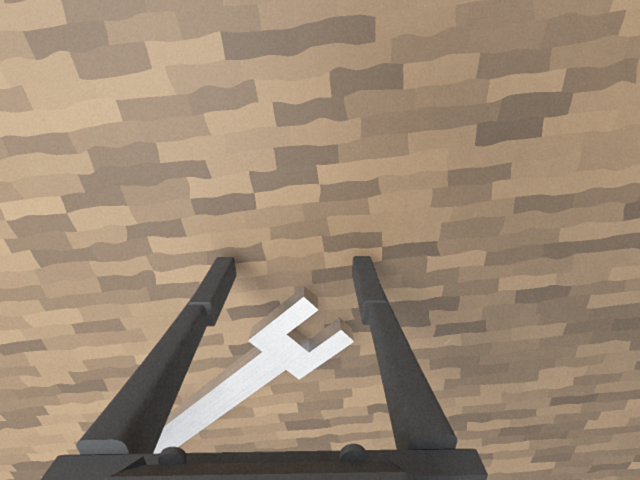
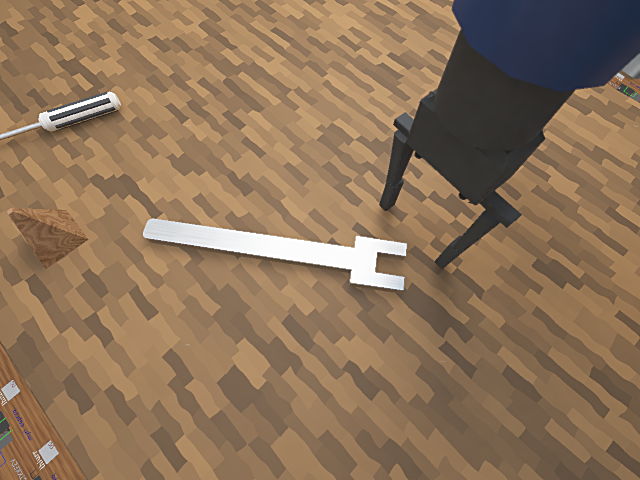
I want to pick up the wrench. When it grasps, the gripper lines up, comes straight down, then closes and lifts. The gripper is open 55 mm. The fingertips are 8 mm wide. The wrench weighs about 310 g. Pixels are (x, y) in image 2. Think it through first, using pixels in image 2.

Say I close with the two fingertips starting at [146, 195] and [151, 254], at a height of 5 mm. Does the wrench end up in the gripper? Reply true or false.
Way in: clear.
The fingers overlap it by 5 mm from their tips.
They meet a corner or a slope.
That's too steep for friction to hold.
Answer: false
